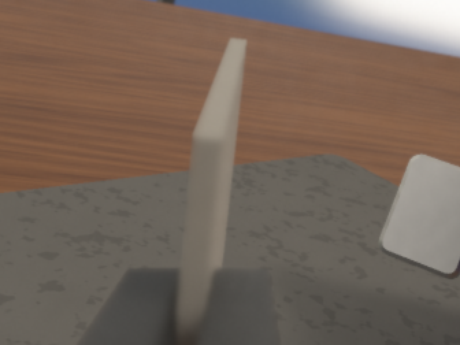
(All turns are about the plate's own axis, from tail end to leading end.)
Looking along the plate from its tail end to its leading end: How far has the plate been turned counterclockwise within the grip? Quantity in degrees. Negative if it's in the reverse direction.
-7

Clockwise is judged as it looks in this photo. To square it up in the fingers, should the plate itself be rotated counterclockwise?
yes

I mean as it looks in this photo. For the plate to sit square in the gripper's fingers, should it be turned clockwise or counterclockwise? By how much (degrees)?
7 degrees counterclockwise

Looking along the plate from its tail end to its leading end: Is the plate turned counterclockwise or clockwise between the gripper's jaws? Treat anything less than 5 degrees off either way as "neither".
clockwise
